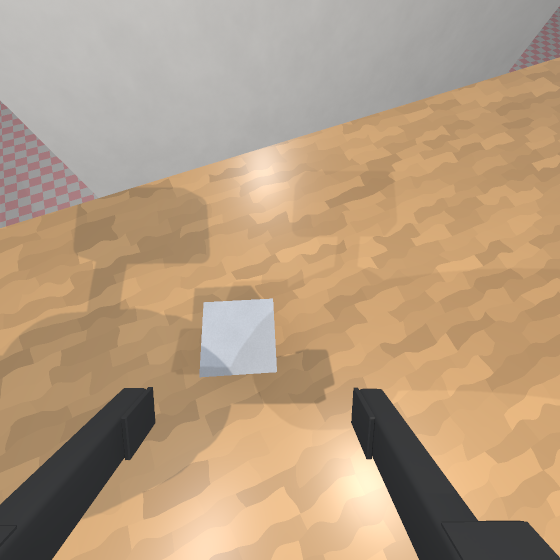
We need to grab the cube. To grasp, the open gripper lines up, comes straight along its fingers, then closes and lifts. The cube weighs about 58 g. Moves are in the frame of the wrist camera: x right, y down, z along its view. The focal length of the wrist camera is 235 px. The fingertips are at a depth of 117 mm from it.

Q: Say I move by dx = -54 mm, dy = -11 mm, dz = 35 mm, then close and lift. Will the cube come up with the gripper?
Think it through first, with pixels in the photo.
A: Open fingertips: (100, 359) and (253, 360)
Their height above the table: 10 mm
Way in: a finger hits the cube at (248, 373).
Answer: No

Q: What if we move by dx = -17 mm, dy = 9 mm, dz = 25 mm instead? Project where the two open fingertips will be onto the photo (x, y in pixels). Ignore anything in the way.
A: (148, 397) and (311, 397)

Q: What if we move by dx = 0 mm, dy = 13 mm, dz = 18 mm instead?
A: (171, 410) and (342, 411)

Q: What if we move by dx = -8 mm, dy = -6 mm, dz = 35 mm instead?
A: (171, 366) and (323, 367)

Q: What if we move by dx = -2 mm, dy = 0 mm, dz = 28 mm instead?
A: (176, 380) and (335, 380)
